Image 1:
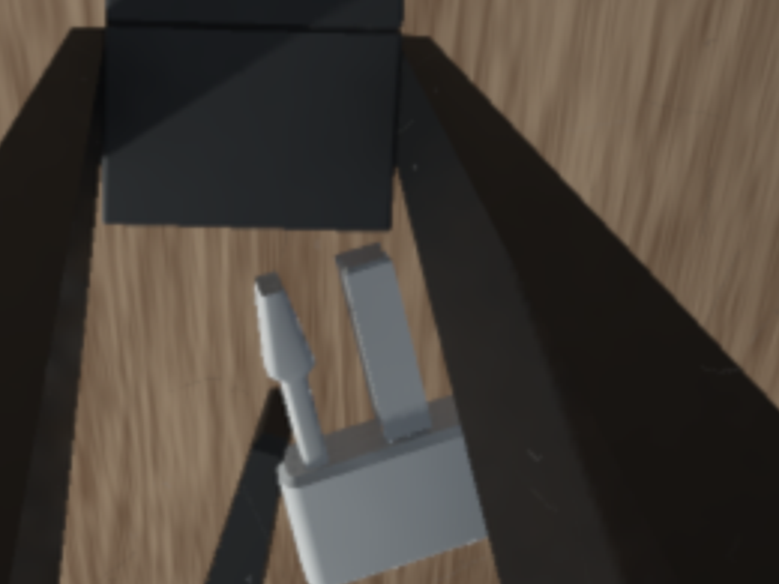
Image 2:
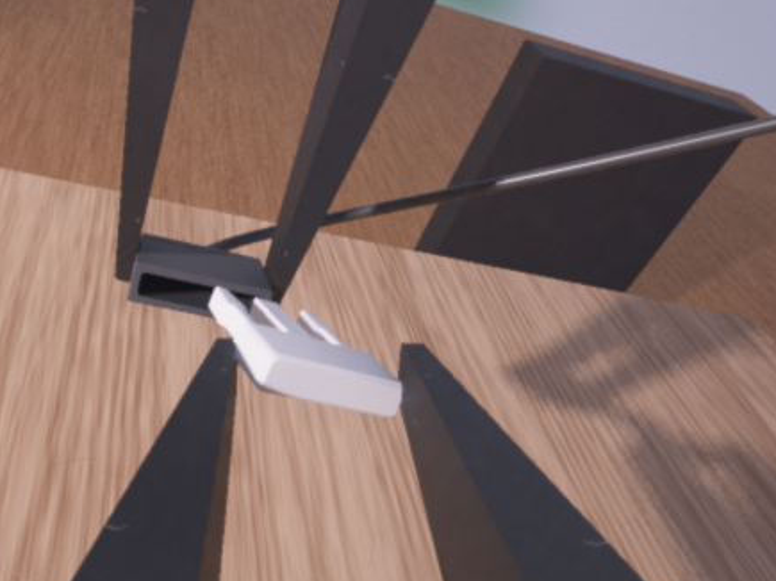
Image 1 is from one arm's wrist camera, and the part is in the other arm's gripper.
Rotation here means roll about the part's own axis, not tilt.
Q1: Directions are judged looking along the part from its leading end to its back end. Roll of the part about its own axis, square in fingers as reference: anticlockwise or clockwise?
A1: anticlockwise
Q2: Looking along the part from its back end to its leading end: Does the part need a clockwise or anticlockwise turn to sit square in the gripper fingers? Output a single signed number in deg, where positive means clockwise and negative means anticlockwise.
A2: -23
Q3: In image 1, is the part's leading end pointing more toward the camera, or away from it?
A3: toward
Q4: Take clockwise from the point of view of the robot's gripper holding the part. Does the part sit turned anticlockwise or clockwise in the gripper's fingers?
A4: clockwise
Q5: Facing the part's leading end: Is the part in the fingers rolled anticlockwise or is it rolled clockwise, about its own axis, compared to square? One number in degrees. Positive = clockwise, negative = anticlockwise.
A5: -23
